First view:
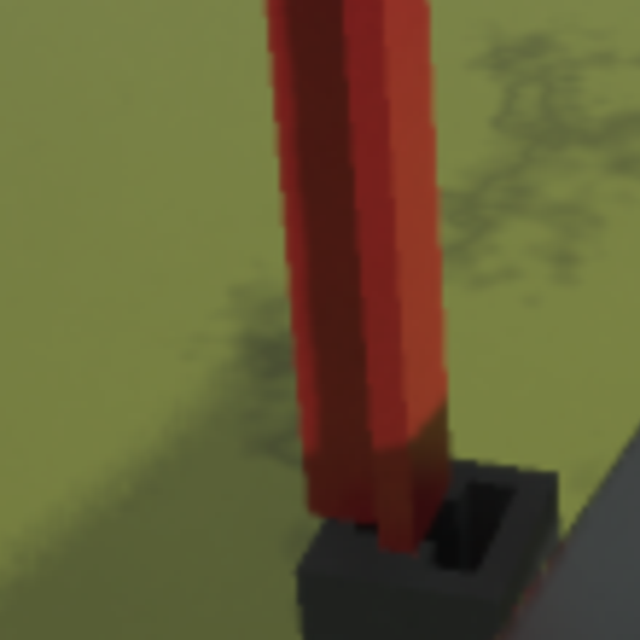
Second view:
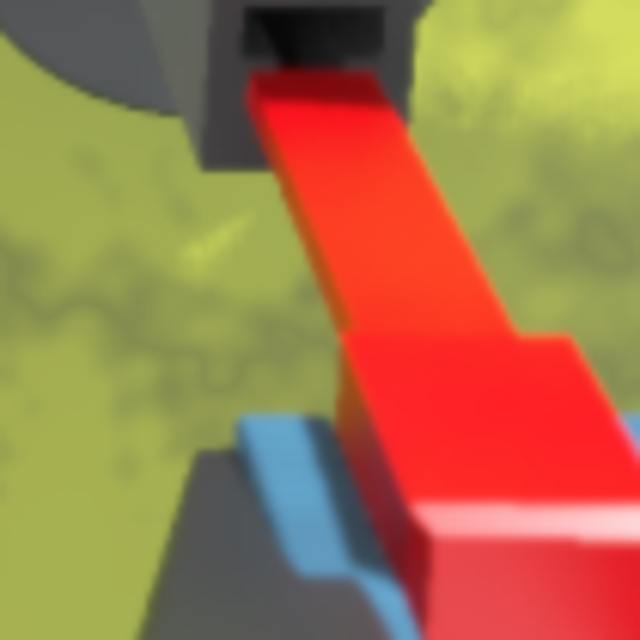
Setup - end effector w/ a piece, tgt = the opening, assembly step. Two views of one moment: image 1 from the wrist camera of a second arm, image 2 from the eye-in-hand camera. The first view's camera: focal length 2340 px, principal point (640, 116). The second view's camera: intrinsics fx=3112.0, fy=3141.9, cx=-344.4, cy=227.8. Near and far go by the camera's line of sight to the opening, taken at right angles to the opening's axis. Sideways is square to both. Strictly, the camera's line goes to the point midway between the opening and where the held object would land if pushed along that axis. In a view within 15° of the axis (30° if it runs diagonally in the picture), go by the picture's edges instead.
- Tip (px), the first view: (374, 509)
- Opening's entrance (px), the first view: (430, 519)
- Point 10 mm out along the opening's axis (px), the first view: (422, 396)
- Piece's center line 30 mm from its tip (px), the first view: (348, 114)
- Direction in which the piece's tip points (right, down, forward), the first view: [0.00, 0.89, 0.46]
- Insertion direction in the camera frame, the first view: [0.01, 0.88, 0.47]
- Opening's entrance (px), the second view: (309, 73)
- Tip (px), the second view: (307, 130)
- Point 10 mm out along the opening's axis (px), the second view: (332, 119)
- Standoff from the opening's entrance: 0.2 mm
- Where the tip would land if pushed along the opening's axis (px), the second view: (307, 129)
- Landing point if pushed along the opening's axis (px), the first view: (374, 512)

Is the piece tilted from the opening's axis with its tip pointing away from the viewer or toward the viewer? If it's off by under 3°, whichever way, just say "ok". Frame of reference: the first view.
ok

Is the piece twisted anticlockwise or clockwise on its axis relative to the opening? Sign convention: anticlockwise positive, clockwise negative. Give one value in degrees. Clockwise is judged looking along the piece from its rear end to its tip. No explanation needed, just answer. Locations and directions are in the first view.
1

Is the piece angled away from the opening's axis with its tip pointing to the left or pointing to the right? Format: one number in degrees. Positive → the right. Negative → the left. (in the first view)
0

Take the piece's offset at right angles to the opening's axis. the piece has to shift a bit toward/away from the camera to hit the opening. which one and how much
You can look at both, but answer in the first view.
toward, 1.3 mm

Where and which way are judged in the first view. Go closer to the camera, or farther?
Closer.
